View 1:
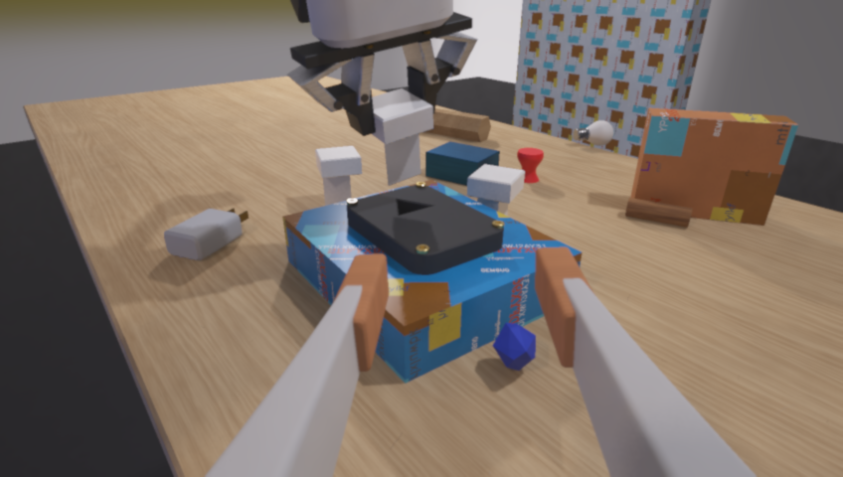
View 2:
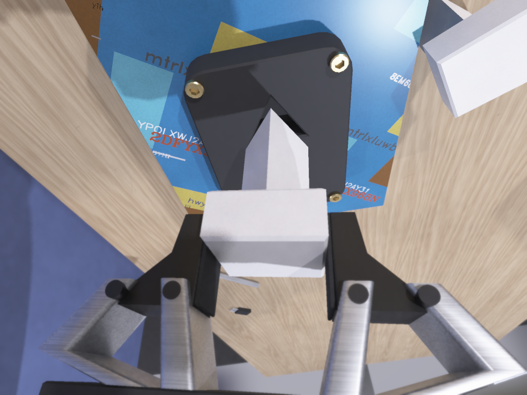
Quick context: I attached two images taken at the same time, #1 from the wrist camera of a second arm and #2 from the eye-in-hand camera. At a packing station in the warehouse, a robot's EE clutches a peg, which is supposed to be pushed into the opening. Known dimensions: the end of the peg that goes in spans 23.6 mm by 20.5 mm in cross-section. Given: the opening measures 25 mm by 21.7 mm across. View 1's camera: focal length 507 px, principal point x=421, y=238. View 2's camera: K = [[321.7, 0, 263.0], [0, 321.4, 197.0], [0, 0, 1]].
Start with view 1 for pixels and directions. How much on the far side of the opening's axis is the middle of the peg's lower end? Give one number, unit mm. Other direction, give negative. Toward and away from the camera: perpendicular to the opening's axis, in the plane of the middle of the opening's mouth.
8
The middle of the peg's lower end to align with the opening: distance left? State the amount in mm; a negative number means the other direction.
-6
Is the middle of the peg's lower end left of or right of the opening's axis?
left
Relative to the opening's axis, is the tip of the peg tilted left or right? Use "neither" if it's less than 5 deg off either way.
neither
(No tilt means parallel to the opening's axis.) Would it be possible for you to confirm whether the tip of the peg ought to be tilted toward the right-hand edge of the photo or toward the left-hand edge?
It ought to be tilted toward the left-hand edge.
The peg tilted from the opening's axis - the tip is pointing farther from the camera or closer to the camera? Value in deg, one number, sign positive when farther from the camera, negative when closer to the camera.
11
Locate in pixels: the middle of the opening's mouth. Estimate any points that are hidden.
x=409, y=206
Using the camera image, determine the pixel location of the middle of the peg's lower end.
x=399, y=176
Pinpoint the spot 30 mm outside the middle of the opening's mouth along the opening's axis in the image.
x=408, y=159
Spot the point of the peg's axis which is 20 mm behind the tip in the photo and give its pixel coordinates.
x=396, y=147
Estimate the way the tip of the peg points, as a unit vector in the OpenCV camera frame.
[0.04, 0.79, 0.62]
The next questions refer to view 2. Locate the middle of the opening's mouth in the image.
x=275, y=127
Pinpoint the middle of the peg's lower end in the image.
x=274, y=134
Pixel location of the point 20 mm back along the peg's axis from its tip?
x=272, y=180
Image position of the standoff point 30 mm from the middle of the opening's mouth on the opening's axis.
x=283, y=180
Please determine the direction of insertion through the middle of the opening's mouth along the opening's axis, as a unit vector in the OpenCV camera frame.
[-0.07, -0.77, 0.63]
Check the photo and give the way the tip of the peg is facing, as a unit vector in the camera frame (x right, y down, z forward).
[0.05, -0.86, 0.50]
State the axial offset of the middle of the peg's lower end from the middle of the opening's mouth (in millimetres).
17
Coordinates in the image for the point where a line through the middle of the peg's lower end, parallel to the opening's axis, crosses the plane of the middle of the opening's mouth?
x=270, y=106
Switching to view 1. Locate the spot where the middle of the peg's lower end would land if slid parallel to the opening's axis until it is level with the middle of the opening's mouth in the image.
x=399, y=201
